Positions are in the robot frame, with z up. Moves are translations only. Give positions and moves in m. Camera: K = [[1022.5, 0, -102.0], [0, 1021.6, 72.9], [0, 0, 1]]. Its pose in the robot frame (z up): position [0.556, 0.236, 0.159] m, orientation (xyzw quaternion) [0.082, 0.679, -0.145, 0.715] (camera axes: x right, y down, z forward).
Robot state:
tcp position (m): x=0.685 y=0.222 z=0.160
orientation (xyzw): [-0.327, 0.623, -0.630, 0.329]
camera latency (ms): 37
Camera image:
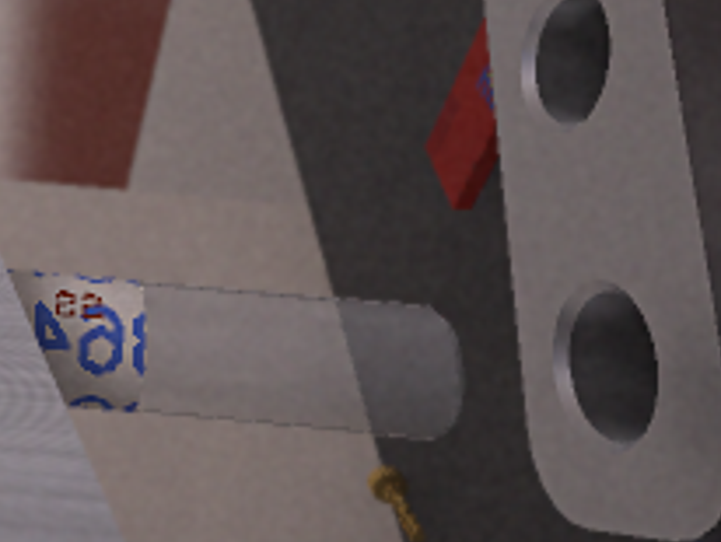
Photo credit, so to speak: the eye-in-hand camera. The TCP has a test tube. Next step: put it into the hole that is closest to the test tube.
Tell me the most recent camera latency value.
37 ms

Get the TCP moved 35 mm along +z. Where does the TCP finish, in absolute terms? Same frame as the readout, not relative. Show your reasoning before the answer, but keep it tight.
Now at x=0.685 y=0.222 z=0.160
Move by x=0.000 y=0.000 z=0.035
x: 0.685 + 0.000 = 0.685
y: 0.222 + 0.000 = 0.222
z: 0.160 + 0.035 = 0.195
Answer: x=0.685 y=0.222 z=0.195
